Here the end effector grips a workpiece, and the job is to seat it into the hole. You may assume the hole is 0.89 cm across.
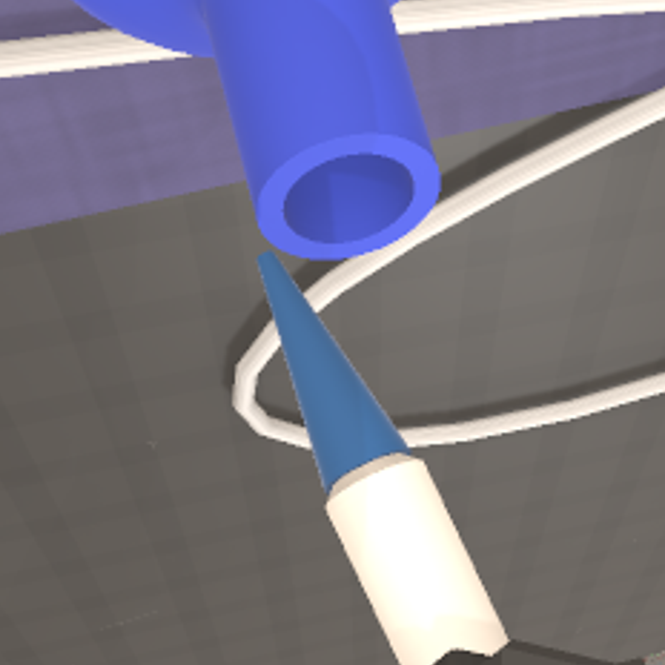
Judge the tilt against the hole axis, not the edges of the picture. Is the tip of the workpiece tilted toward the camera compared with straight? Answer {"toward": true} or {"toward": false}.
{"toward": true}
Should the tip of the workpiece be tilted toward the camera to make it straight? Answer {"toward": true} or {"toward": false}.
{"toward": false}
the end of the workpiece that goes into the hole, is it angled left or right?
left
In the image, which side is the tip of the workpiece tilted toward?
Left
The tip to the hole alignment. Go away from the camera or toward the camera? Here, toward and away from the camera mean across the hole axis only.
toward
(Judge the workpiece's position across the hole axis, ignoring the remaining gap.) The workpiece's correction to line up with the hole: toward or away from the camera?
Toward
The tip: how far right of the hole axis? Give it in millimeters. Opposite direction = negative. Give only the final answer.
-6
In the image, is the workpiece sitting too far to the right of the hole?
No
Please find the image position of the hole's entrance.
[349, 200]
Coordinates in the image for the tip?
[265, 255]
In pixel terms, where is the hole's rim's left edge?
[284, 217]
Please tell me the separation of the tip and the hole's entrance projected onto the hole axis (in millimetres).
2
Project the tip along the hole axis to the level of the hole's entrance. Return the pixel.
[259, 233]
